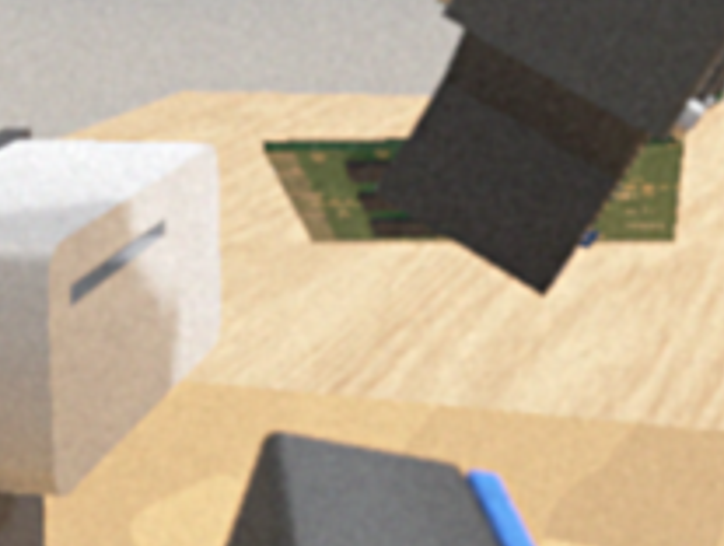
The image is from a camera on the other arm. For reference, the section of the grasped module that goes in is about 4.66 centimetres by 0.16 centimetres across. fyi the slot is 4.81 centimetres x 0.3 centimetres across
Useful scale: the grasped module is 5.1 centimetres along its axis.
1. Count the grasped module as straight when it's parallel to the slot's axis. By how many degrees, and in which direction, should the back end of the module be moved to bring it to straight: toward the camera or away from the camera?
3°, toward the camera
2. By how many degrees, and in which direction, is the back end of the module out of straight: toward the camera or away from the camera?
3°, away from the camera
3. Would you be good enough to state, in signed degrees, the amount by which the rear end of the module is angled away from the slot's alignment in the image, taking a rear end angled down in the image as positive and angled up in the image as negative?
-2°
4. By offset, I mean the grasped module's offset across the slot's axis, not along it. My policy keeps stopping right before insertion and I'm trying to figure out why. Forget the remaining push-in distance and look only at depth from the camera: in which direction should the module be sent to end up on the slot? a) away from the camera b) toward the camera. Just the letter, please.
a
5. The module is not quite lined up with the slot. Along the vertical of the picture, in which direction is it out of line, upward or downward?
Upward
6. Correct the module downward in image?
Yes
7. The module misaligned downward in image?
No
